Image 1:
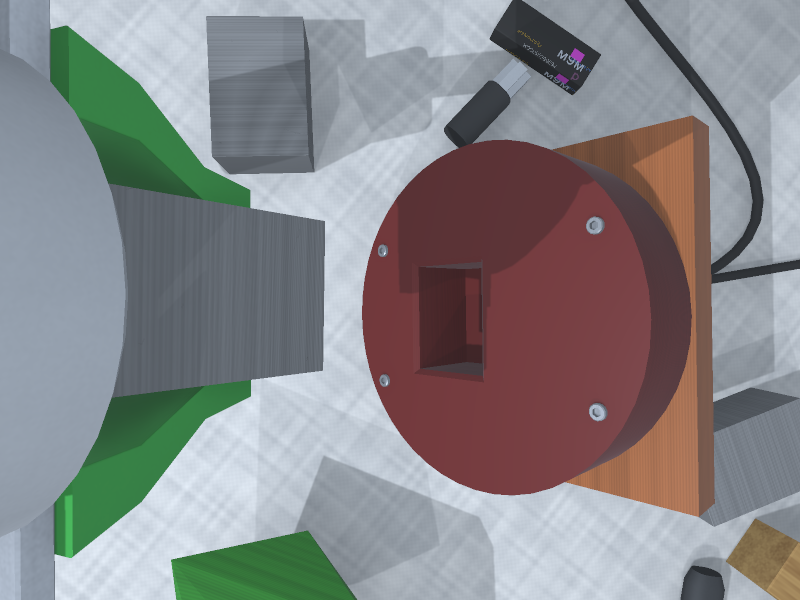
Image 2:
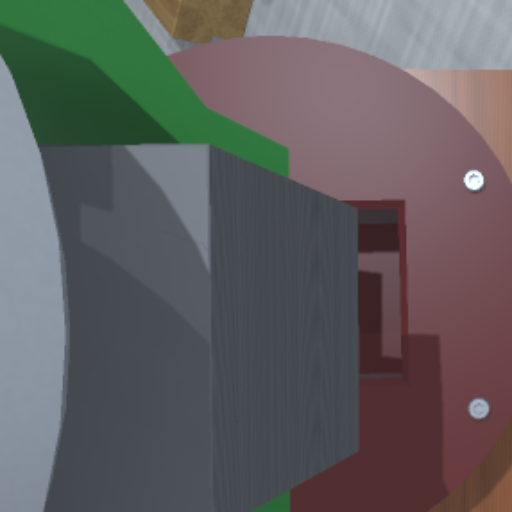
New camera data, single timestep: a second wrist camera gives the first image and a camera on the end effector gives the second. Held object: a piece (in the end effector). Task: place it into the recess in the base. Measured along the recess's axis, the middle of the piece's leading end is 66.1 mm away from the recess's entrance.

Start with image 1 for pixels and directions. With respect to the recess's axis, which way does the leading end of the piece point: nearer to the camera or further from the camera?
Further

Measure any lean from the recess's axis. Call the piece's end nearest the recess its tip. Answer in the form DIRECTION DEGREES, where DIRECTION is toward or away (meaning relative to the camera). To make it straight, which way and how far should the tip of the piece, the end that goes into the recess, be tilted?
toward 8

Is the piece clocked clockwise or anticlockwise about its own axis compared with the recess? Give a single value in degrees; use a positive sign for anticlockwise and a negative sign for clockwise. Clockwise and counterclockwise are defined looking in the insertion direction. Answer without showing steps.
-1

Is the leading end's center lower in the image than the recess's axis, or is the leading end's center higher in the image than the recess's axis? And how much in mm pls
8 mm higher

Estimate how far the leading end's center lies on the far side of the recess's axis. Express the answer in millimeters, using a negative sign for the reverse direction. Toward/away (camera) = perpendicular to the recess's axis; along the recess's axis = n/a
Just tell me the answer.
-1

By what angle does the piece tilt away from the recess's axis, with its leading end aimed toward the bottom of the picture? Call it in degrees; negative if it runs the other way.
1
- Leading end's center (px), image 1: (287, 295)
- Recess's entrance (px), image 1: (445, 318)
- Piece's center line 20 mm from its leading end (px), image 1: (223, 294)
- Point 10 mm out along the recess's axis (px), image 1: (426, 319)
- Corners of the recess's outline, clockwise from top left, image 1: (415, 266), (477, 261), (479, 376), (416, 369)
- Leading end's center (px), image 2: (267, 329)
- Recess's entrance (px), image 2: (333, 294)
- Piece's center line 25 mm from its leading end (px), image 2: (201, 333)
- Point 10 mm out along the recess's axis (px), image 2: (326, 292)
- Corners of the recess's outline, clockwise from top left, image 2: (263, 209), (397, 207), (401, 378), (268, 381)
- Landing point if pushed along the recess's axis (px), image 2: (330, 331)
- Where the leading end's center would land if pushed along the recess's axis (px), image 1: (446, 295)
